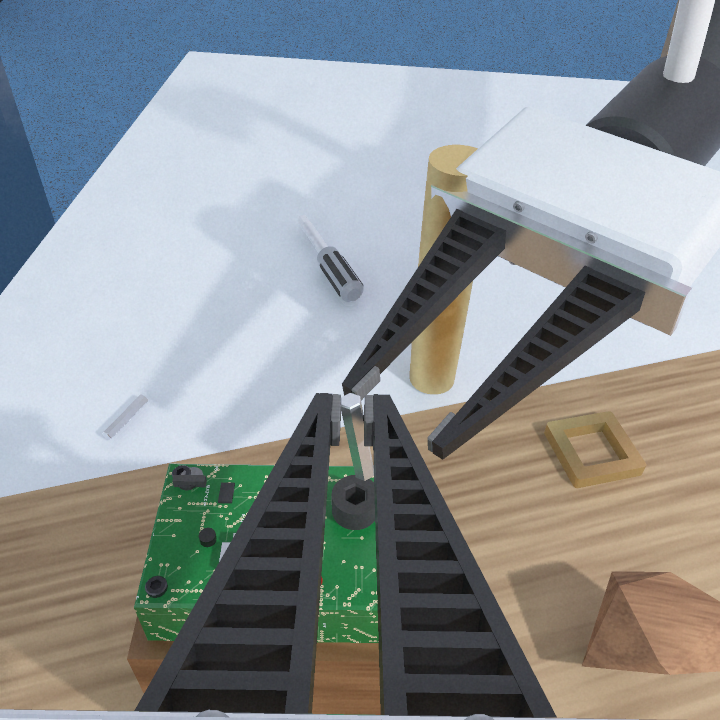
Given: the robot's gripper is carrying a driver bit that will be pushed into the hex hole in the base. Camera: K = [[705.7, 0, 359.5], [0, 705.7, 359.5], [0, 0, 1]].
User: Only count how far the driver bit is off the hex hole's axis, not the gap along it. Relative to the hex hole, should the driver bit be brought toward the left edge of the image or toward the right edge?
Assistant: It should be brought toward the left edge.
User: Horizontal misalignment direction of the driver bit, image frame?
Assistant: right
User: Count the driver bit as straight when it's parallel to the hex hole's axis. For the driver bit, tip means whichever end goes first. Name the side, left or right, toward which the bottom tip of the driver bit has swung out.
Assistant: right
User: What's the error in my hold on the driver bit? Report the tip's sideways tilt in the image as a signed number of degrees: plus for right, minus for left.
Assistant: 8.9°
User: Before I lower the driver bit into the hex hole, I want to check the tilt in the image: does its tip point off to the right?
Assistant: Yes
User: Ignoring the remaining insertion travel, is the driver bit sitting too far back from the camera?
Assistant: Yes.
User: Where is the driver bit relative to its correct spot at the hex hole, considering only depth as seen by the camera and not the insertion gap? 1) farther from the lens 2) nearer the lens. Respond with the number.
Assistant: 1
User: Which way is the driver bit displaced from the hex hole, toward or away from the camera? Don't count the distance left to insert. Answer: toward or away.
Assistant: away
